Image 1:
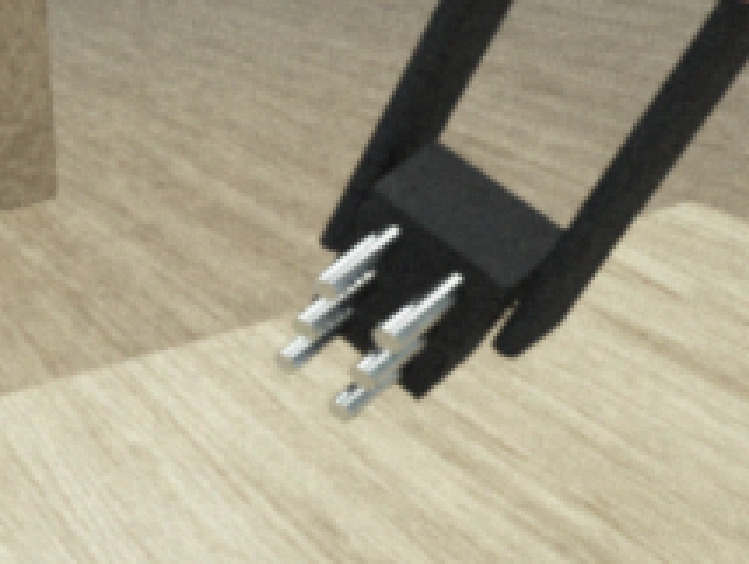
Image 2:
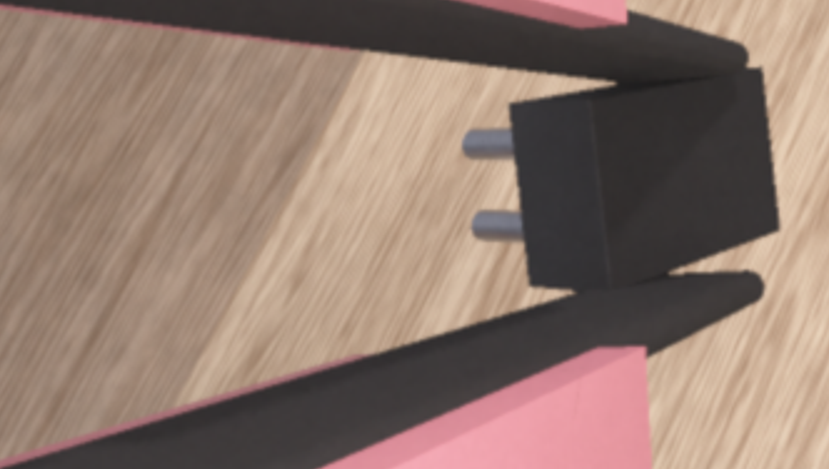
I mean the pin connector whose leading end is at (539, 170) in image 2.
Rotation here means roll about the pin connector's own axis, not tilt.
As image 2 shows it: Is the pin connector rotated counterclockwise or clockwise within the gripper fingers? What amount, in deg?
Counterclockwise, 8 degrees

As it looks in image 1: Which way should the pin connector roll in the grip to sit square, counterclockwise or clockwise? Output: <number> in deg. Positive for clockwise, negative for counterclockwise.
-8

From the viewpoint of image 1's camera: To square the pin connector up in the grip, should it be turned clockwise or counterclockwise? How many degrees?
Counterclockwise, 8 degrees
